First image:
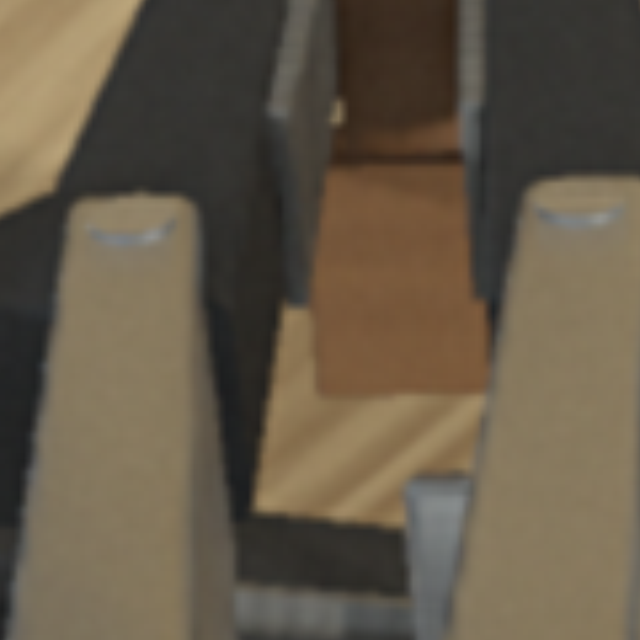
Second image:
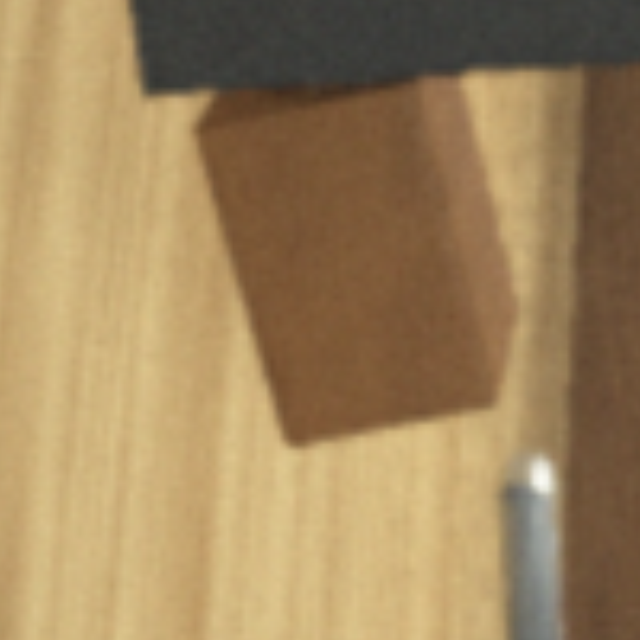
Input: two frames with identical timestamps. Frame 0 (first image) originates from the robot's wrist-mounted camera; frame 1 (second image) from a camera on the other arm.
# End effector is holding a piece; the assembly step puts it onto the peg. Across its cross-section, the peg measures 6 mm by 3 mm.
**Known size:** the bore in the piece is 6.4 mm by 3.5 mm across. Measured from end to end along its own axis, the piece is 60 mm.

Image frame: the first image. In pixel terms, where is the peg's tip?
[441, 476]
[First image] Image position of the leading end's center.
[417, 366]
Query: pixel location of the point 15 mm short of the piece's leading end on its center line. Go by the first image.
[408, 180]
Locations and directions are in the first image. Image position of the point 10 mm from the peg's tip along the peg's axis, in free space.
[432, 365]
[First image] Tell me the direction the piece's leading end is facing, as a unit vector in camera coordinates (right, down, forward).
[0.03, 0.98, 0.19]
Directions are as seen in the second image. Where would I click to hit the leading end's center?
[407, 377]
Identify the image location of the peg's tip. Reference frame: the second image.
[521, 467]
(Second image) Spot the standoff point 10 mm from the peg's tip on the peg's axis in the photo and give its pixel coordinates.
[510, 300]
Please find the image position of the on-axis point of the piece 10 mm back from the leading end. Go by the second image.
[360, 208]
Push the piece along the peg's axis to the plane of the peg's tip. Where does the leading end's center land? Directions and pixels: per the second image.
[416, 482]
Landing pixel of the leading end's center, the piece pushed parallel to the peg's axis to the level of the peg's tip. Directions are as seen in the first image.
[423, 435]
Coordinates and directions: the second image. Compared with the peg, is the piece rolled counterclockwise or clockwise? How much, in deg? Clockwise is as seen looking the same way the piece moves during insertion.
0 degrees
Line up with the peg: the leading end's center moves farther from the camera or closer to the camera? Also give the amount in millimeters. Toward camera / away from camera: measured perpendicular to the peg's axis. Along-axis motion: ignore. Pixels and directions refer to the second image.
0.8 mm farther
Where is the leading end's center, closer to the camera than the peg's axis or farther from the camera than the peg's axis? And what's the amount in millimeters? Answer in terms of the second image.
0.8 mm closer
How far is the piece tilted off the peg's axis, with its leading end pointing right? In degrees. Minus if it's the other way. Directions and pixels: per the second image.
10
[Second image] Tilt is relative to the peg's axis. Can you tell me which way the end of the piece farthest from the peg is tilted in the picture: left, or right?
Left
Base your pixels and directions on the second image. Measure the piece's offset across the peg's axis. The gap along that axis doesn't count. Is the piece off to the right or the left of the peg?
It's off to the left.
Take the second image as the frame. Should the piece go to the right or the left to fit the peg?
It should go to the right.
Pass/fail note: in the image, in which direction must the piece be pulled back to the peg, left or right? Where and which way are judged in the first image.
Right
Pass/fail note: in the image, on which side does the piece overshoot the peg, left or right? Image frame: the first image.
Left
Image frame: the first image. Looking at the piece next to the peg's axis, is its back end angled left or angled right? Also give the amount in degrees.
1 degree right
